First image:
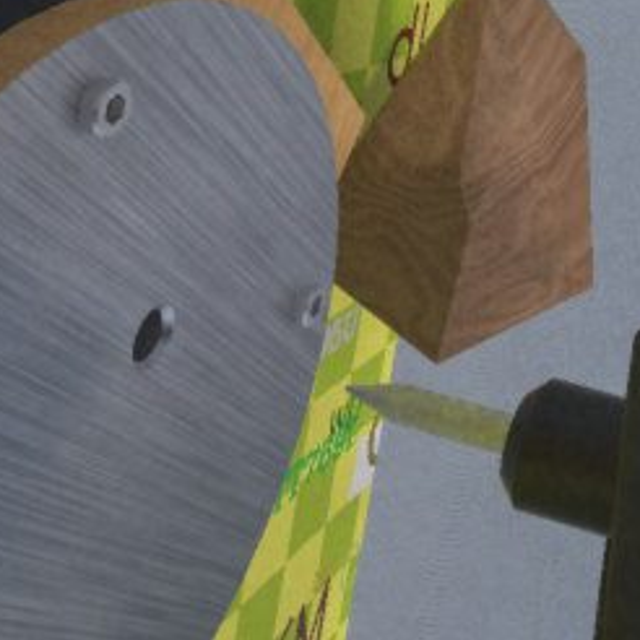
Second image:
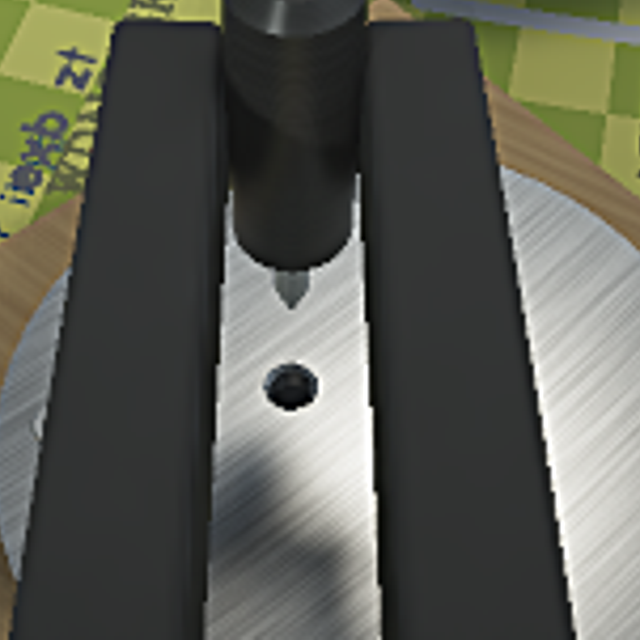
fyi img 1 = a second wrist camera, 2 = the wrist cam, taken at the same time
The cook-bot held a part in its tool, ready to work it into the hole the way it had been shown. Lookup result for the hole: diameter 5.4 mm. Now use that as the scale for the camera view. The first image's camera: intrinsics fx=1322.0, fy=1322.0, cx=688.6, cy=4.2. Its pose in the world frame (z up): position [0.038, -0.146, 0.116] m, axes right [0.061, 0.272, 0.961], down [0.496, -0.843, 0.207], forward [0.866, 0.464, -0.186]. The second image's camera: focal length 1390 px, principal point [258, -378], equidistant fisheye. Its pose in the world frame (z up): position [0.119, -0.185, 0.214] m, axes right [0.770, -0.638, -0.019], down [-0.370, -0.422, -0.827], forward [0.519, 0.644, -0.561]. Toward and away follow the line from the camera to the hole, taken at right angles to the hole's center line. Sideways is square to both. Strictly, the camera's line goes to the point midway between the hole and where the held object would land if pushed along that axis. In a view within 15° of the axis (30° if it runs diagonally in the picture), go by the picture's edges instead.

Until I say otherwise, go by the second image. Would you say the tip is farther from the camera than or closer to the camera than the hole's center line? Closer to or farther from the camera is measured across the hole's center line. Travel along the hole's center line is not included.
farther
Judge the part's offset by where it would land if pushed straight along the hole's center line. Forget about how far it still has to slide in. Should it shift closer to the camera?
Yes
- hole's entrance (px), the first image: [153, 337]
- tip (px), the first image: [346, 387]
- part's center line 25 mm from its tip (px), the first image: [584, 457]
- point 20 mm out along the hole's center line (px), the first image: [332, 388]
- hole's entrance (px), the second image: [291, 386]
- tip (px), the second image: [291, 308]
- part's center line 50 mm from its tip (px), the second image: [294, 46]
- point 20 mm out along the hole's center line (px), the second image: [291, 317]
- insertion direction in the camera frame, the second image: [0.02, 0.83, 0.56]
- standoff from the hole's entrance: 21.1 mm
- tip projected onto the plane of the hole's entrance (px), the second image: [291, 381]
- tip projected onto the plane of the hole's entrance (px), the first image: [157, 333]
